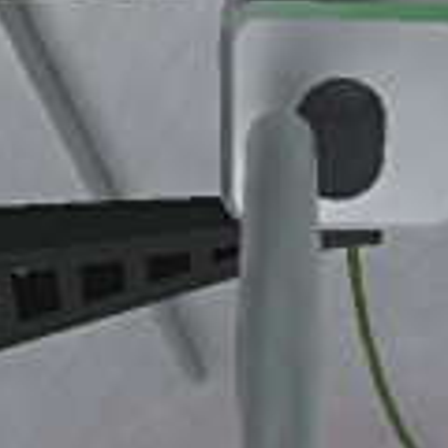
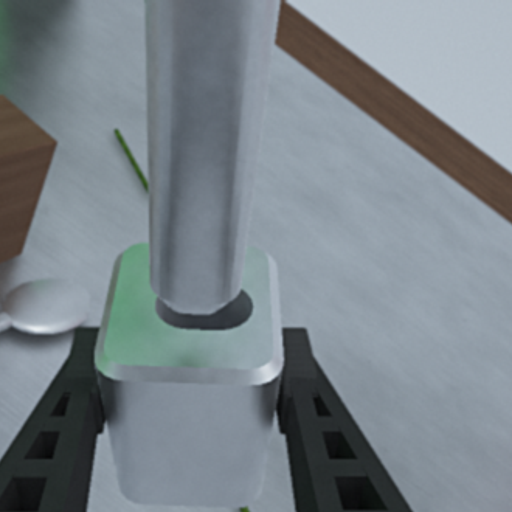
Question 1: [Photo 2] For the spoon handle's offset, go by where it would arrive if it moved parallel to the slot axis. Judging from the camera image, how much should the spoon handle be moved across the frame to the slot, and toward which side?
1.7 mm toward the right

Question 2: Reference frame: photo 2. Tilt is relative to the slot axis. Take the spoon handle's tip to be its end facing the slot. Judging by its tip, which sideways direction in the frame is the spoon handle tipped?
Left

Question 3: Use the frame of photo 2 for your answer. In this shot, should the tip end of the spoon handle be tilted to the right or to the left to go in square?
It should be tilted to the right.

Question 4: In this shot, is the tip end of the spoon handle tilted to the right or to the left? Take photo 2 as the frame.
It's tilted to the left.

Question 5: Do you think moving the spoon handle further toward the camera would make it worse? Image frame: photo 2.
Yes

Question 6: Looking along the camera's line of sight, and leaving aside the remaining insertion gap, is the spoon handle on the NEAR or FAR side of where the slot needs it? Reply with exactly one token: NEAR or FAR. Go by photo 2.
NEAR
